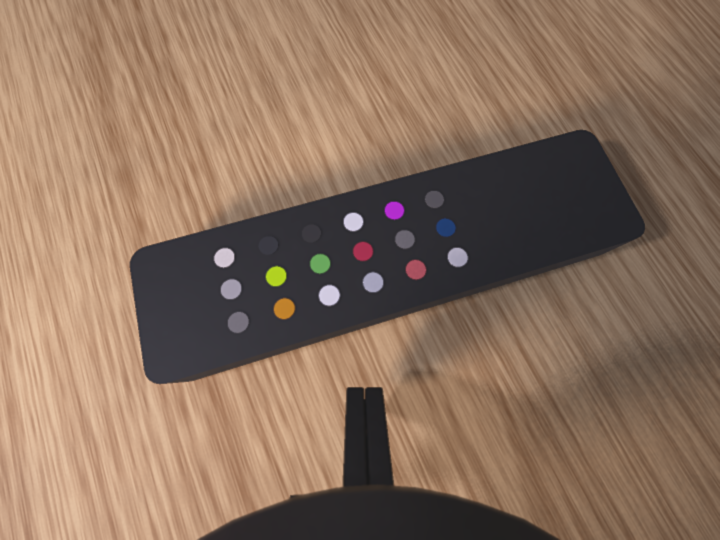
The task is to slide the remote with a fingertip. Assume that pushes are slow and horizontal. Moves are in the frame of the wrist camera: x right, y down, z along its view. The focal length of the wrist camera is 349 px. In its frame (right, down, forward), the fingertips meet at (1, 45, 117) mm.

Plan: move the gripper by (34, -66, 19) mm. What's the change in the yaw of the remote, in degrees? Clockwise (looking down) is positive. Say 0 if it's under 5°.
-13

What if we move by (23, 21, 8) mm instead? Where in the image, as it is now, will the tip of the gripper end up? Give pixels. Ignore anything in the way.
(428, 454)

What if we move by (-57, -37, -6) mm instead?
(184, 295)
